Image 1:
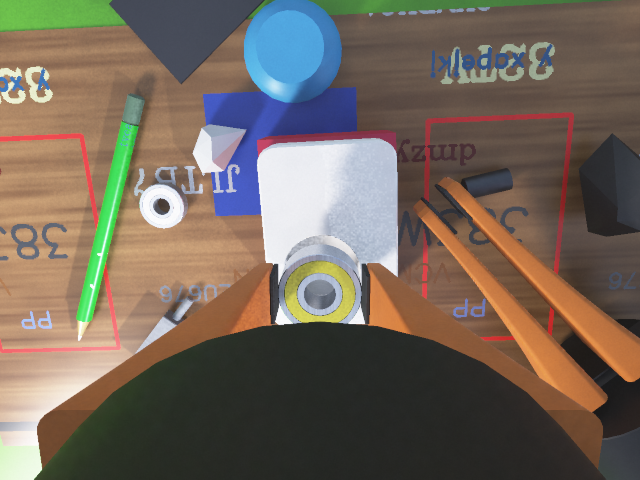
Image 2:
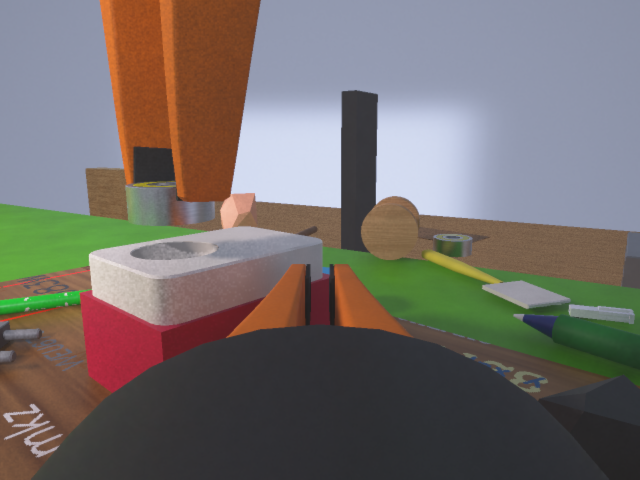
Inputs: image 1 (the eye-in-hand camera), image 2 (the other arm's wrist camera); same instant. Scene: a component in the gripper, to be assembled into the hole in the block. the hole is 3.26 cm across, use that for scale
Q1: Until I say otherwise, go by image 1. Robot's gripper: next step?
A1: It's lined up and straight, so push it straight in.
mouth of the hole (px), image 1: (321, 271)
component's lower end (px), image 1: (320, 282)
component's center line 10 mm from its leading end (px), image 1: (320, 291)
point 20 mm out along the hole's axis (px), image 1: (320, 288)
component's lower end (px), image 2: (172, 218)
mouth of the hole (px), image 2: (175, 249)
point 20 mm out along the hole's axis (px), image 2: (172, 198)
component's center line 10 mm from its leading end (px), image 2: (171, 192)
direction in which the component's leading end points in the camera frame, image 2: [0.00, 0.98, 0.20]
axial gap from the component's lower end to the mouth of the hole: 12 mm
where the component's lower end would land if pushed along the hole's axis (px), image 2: (174, 249)
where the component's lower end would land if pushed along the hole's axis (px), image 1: (321, 271)
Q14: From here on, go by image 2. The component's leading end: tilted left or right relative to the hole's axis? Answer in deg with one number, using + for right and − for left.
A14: 0
